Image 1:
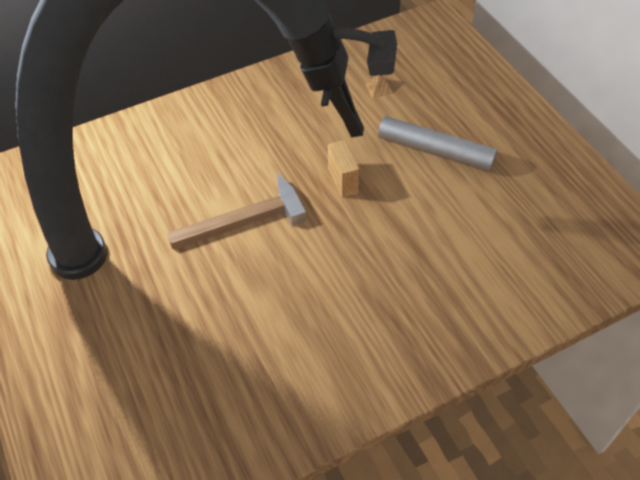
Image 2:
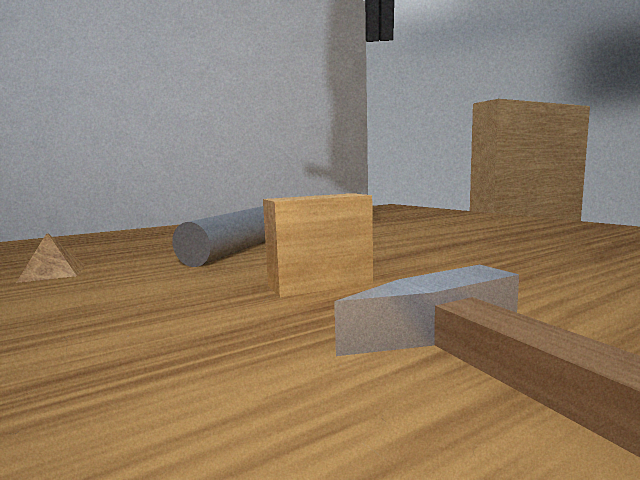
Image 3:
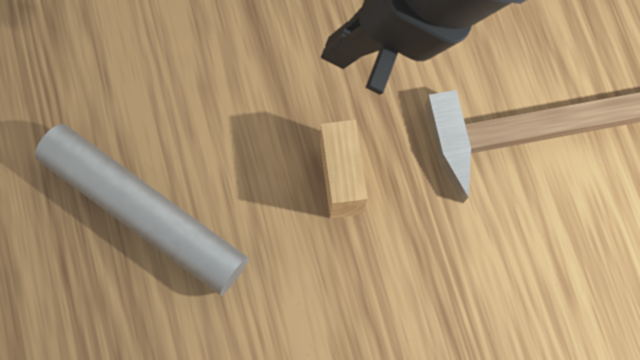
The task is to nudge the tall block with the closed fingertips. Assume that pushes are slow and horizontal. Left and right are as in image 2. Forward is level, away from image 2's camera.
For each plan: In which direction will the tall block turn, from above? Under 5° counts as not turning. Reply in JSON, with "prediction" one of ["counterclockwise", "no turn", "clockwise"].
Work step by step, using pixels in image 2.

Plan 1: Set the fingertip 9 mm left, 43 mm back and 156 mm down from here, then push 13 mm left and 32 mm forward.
Center of mass: (318, 241)
Path: (376, 281) to (352, 270)
Looking along the push, its line passes 25 mm right of the center of mass.
Pushing on the right turns it counterclockwise.
Answer: {"prediction": "counterclockwise"}
